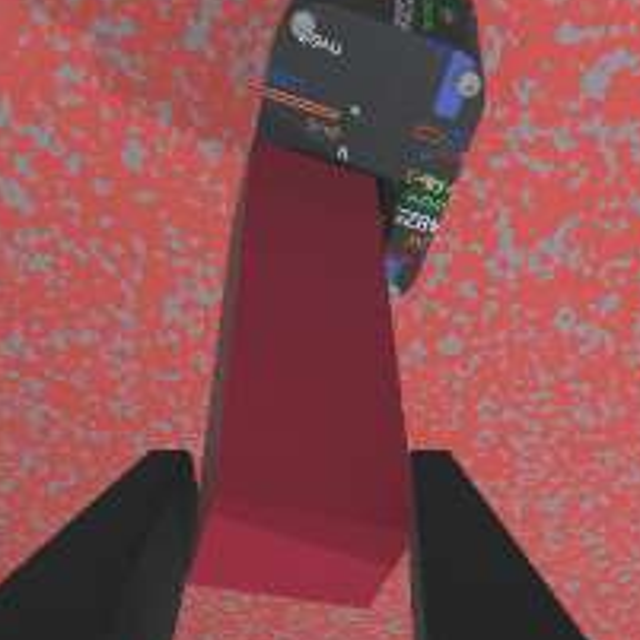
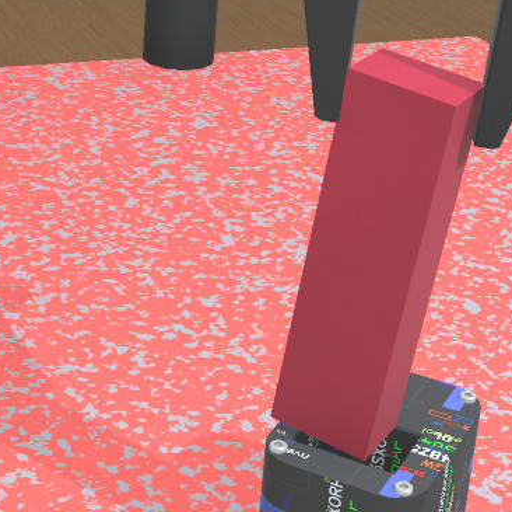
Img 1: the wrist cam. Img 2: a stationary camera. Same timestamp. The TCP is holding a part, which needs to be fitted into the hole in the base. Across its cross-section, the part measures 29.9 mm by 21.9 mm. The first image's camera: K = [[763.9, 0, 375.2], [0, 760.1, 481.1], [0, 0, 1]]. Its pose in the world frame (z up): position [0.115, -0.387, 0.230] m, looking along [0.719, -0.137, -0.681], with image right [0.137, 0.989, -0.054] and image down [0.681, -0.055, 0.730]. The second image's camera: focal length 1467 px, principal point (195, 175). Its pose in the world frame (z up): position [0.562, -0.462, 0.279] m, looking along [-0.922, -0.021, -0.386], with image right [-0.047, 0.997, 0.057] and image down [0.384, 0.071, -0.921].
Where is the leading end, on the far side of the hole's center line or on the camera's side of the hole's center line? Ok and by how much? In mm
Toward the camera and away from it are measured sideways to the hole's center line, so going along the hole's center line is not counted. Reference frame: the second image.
Far side, 3.2 mm
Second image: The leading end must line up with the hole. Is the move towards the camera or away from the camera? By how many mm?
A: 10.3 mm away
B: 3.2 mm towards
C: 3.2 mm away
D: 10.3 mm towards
B
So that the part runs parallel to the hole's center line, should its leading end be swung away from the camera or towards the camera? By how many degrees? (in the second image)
Towards, 2°
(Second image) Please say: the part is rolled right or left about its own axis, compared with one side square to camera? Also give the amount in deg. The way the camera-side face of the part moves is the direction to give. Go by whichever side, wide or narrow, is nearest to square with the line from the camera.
Left, 18°
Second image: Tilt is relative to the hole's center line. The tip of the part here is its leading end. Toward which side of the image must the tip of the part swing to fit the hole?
Right
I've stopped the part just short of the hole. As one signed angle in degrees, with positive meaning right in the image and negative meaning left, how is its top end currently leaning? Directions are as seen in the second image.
6°
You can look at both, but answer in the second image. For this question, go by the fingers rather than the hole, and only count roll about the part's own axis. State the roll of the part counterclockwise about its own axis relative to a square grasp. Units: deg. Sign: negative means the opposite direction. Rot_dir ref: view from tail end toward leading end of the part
-20
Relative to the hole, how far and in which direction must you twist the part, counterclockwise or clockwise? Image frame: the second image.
Twist it 3° counterclockwise.
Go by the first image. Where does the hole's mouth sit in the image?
(333, 208)
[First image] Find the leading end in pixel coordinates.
(302, 199)
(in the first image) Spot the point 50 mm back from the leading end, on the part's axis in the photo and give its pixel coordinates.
(301, 325)
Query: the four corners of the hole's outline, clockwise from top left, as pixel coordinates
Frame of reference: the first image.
(283, 146), (406, 185), (378, 263), (265, 229)
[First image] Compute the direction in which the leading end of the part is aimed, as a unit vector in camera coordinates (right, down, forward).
[-0.06, -0.75, 0.66]
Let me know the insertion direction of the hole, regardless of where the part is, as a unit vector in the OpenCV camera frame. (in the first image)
[0.05, -0.73, 0.68]
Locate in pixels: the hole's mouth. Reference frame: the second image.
(357, 436)
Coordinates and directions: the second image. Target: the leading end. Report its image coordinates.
(333, 421)
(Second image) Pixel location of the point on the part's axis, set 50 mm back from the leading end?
(370, 270)
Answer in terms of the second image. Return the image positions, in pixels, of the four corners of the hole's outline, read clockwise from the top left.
(323, 403), (421, 434), (393, 472), (292, 439)
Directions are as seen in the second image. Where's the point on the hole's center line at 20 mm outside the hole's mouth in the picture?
(364, 375)
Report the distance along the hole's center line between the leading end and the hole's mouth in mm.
2.0 mm
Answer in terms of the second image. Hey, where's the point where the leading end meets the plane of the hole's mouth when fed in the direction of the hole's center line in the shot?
(332, 427)
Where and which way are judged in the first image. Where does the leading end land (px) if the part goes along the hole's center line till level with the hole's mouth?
(303, 195)
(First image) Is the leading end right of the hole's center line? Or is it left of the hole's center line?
Left
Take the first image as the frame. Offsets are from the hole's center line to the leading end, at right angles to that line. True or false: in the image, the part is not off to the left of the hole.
False
